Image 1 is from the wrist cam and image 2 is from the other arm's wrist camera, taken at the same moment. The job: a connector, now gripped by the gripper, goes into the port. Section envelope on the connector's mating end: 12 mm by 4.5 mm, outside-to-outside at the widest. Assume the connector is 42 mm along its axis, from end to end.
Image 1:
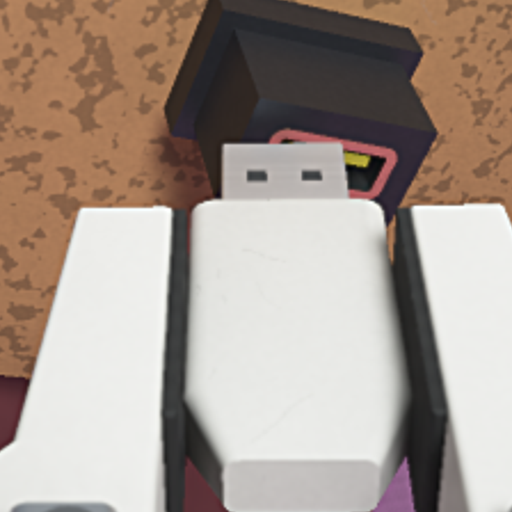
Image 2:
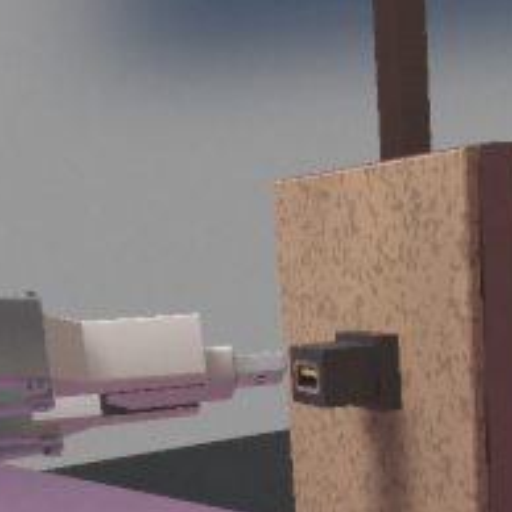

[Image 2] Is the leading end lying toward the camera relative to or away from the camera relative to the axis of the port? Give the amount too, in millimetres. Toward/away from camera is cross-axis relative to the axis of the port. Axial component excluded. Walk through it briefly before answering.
Image 2: leading end at [282, 368], port at [306, 376]
Image 1: leading end at [282, 160], port at [326, 165]
Let g be the gap along the axis, d the offset away from image 2's camera, and s the offset downward in image 2
s ≈ -2.6 mm
In image 2 it looks 5.5 mm out along the axis: 0.93 g + 0.36 d = 5.5
In image 1 it looks -4.0 mm across the axis (right is positive): -0.82 d - 0.57 s = -4.0
Solving: g = 3.3 mm, d = 6.7 mm
Final answer: 6.7 mm away

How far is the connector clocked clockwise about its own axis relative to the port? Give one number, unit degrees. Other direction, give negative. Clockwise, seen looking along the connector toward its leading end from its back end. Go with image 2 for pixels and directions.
-21

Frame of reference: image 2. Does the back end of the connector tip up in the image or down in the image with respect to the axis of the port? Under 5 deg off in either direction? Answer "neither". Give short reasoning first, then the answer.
Leading end at [282, 368]
10 mm back along its center line: [240, 372]
If it were straight, that would be at [242, 372]
The difference has a component of 0.4 px up in the image
At about 4.31 px/mm, that's 0.4 / 4.31 = 0.1 mm
Its back end leans asin(0.1 / 10) = 1° that way, so its leading end points down in the image
Final answer: neither

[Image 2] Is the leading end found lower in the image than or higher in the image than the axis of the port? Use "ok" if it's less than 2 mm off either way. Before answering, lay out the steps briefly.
Leading end at [282, 368], port at [306, 376]
Gap along the axis ≈ 3.3 mm
Pushed straight in, it lands at [295, 366]
Its miss has a component of 11.2 px up in the image
Scale that way ≈ 4.3 px/mm
Offset = 11.2 / 4.3 = 2.6 mm
Final answer: Higher

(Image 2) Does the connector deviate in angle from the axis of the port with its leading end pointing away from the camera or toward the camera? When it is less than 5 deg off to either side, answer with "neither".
Toward

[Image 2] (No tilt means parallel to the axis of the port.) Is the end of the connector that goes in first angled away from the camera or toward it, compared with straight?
toward
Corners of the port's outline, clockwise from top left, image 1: [282, 137], [388, 157], [369, 192], [264, 174]
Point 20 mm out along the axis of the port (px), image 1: [381, 298]
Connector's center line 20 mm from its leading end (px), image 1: [289, 291]
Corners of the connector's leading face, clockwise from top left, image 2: [283, 351], [286, 370], [280, 384], [278, 366]
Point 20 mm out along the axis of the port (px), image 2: [225, 385]
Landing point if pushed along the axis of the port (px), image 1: [274, 140]

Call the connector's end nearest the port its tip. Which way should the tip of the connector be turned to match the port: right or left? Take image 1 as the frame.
Left
